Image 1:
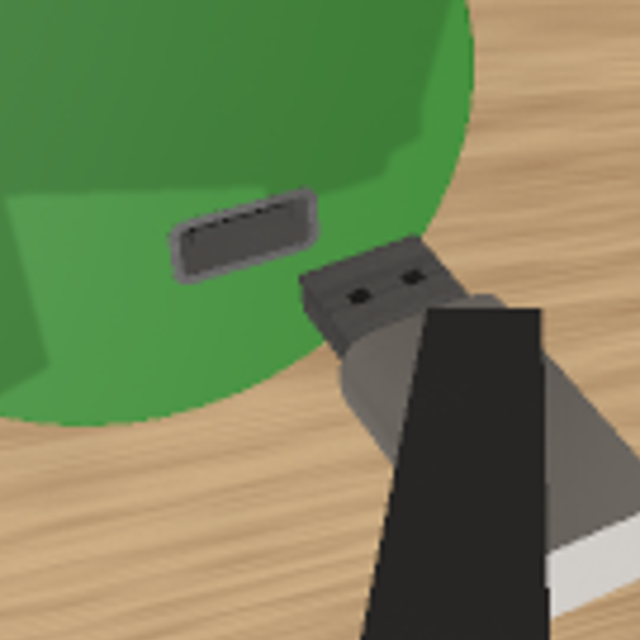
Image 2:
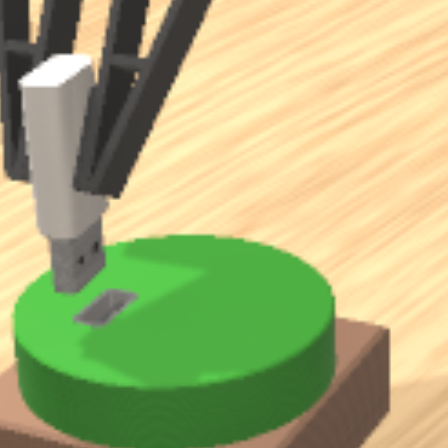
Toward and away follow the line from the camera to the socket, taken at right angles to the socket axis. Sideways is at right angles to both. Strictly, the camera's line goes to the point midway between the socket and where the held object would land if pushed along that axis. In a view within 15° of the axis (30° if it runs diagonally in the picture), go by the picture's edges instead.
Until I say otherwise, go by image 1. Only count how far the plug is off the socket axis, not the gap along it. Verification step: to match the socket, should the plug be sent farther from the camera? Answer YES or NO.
NO

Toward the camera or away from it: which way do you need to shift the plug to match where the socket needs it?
Toward

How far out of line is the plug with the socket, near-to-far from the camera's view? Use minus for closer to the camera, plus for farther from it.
+3 mm

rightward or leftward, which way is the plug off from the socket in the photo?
rightward
